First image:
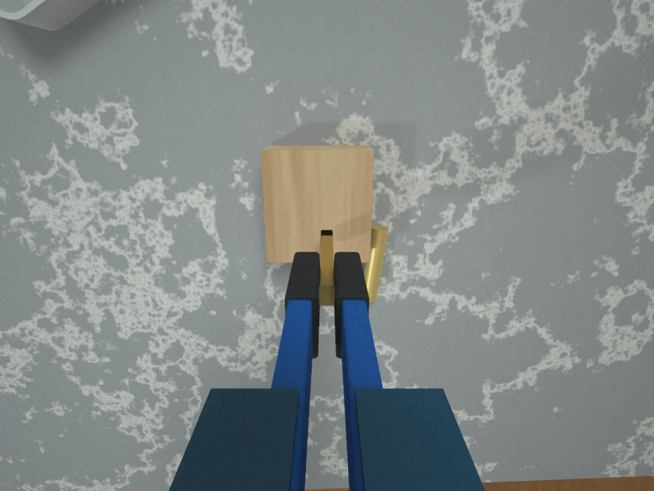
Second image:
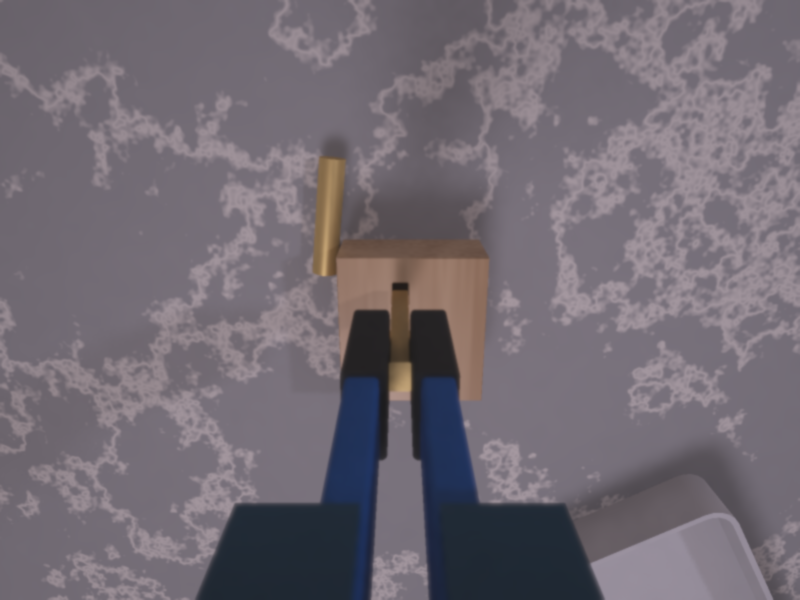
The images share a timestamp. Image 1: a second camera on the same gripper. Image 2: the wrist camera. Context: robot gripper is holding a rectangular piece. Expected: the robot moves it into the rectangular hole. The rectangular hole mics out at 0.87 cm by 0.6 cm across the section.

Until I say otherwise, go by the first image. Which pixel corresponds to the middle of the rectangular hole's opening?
[326, 238]
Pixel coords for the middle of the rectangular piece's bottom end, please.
[327, 243]
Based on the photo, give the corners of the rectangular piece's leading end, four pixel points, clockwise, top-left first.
[321, 235], [332, 235], [332, 251], [321, 251]
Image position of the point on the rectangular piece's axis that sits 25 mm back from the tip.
[327, 262]
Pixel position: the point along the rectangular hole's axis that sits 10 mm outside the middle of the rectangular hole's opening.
[326, 245]
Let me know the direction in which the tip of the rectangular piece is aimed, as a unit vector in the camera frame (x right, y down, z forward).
[0.00, -0.34, 0.94]
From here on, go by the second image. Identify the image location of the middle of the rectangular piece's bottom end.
[400, 301]
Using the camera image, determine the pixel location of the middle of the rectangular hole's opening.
[400, 294]
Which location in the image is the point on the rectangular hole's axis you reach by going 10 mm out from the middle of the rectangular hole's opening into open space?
[400, 303]
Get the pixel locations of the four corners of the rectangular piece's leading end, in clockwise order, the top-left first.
[391, 290], [408, 290], [408, 312], [391, 312]
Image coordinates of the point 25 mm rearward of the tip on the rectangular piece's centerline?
[400, 329]
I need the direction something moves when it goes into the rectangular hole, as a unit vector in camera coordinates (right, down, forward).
[0.00, -0.34, 0.94]
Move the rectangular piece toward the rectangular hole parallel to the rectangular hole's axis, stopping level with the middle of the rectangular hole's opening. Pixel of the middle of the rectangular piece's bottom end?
[400, 294]
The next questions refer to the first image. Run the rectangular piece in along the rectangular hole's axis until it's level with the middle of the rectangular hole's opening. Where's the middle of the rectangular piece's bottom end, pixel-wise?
[326, 238]
